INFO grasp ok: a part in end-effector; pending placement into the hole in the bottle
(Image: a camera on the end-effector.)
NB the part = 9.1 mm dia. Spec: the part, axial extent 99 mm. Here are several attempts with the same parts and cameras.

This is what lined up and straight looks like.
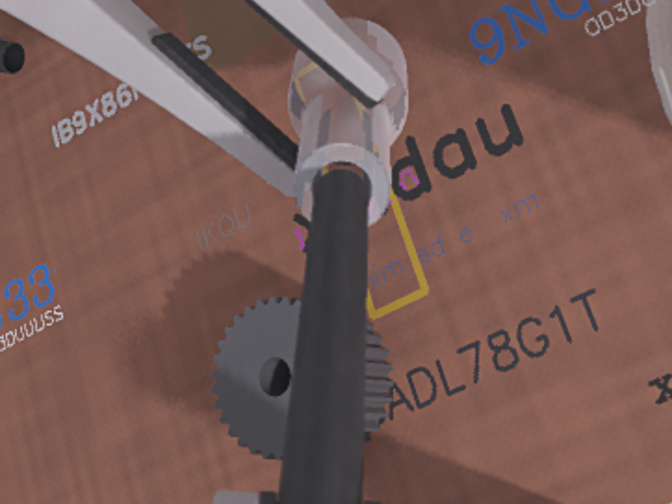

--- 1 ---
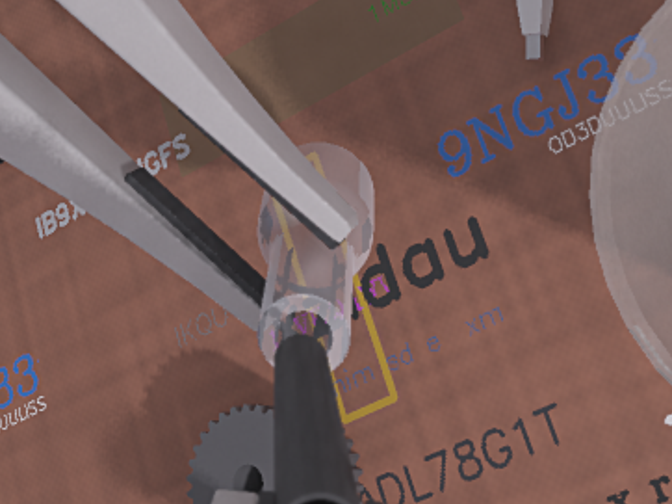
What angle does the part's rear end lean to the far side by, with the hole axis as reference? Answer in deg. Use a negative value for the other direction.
-18.7

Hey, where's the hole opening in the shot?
[303, 337]

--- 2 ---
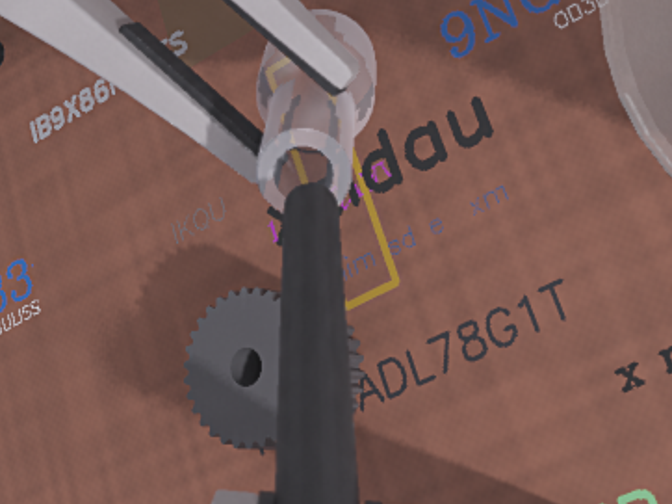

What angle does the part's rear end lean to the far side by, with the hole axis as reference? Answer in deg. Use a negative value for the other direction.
-1.5

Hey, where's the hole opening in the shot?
[303, 174]

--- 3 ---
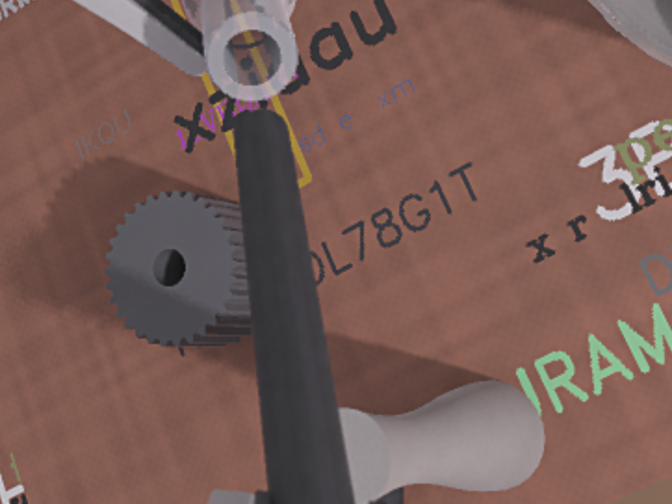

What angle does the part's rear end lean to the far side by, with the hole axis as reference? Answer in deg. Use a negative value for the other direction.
5.8

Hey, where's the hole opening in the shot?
[251, 58]

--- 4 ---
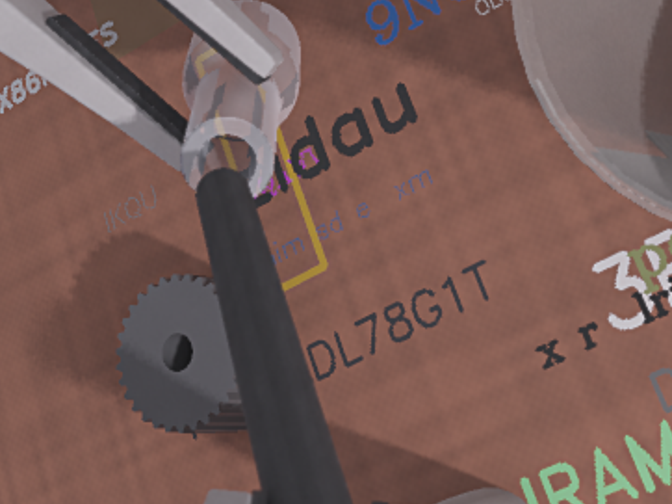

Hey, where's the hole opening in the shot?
[227, 162]
